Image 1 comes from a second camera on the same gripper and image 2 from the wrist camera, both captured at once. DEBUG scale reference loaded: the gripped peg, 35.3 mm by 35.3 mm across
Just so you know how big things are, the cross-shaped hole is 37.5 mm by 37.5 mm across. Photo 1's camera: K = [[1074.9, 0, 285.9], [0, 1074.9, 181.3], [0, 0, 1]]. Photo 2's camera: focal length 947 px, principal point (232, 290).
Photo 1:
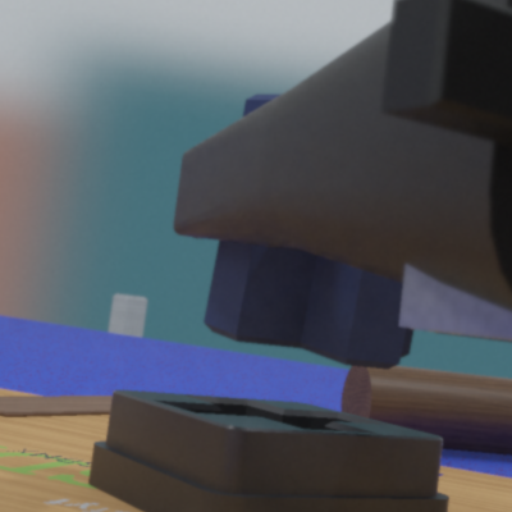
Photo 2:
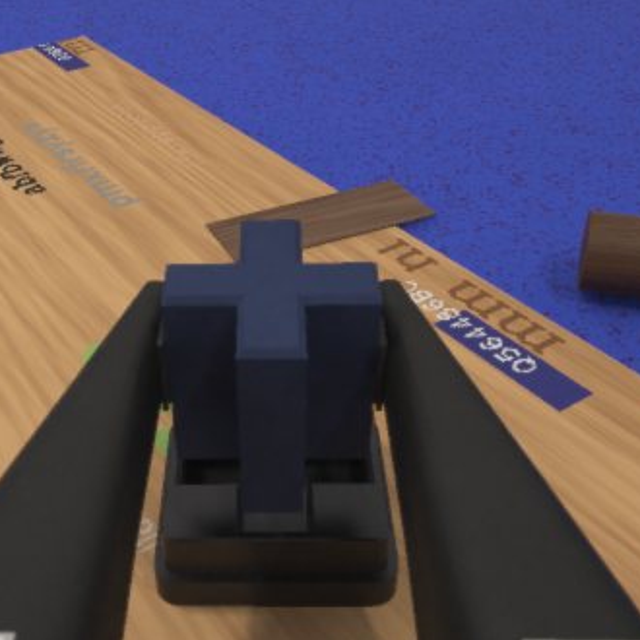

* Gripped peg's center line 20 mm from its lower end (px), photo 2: (271, 364)
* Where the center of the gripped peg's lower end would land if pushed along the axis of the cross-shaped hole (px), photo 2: (272, 487)
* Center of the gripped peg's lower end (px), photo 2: (272, 440)
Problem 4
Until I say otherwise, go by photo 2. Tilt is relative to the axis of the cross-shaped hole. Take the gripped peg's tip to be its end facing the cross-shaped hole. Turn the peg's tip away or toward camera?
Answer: toward
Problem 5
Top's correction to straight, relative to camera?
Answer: 6° away from the camera.
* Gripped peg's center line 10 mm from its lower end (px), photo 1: (319, 287)
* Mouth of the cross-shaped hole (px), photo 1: (273, 412)
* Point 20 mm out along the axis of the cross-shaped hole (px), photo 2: (273, 381)
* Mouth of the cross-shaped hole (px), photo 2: (274, 457)
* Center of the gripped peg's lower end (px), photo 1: (308, 345)
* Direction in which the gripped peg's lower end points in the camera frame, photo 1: [-0.18, 0.98, -0.03]
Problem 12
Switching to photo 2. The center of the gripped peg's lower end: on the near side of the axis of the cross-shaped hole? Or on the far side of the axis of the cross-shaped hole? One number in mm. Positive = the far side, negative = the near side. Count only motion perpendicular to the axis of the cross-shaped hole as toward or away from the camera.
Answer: -8
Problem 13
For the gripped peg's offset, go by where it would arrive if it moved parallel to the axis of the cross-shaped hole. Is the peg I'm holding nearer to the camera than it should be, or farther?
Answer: It's nearer than it should be.
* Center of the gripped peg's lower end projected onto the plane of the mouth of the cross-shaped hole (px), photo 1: (299, 420)
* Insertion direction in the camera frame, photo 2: [0.03, 0.83, 0.55]
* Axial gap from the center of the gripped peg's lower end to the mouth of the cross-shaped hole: 12 mm
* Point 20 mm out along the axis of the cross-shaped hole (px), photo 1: (288, 297)
